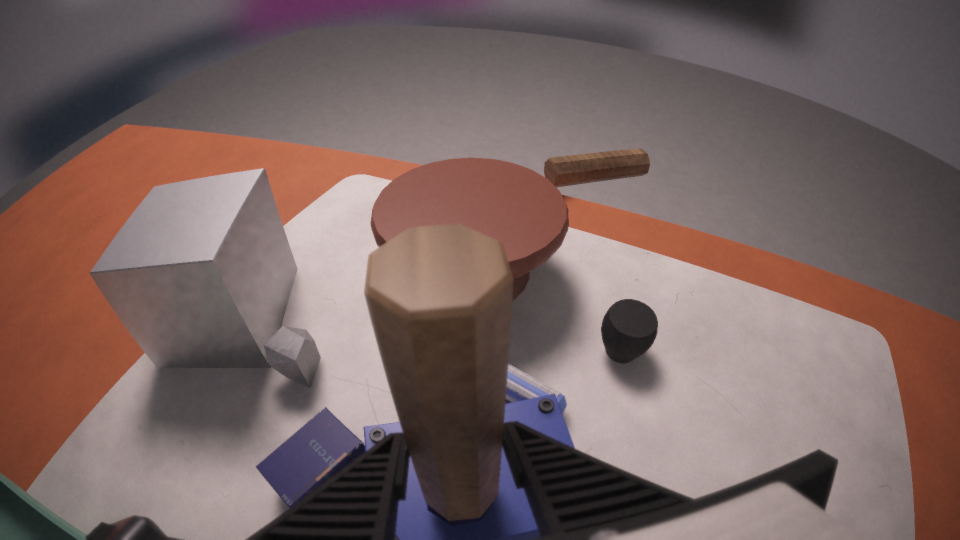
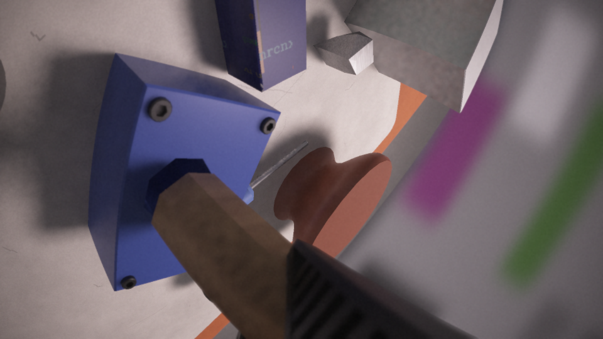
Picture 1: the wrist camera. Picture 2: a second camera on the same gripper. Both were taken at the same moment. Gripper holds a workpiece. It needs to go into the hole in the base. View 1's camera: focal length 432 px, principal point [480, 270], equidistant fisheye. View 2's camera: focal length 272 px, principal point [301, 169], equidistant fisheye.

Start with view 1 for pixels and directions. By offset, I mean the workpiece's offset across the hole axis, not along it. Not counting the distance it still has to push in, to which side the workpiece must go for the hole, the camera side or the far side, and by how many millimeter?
To the far side, 0.7 mm.
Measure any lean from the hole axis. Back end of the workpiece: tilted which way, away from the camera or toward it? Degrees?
Away from the camera, 3°
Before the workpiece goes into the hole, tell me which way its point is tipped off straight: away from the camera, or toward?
Toward
